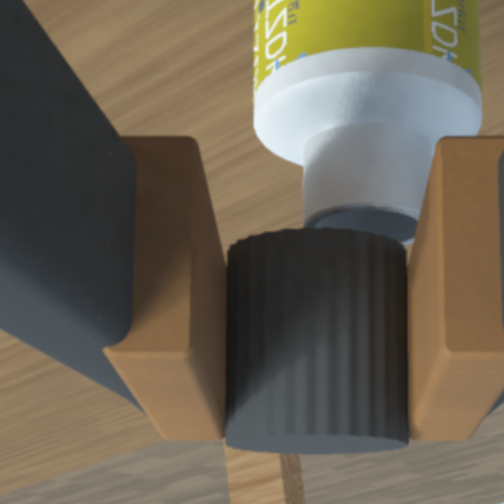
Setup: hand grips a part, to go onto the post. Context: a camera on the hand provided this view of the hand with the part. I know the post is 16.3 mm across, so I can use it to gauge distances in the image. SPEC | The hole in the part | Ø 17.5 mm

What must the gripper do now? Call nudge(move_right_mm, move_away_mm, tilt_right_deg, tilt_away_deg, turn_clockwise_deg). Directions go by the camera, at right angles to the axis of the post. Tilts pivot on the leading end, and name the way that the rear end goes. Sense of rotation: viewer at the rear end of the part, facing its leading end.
nudge(6.4, 1.7, 0, -4, 0)

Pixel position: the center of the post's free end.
[368, 229]

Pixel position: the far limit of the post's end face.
[367, 251]

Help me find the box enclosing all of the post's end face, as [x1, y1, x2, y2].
[303, 205, 433, 251]

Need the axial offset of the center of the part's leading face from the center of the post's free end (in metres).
0.0036 m

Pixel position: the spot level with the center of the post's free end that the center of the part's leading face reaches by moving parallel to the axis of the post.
[317, 224]
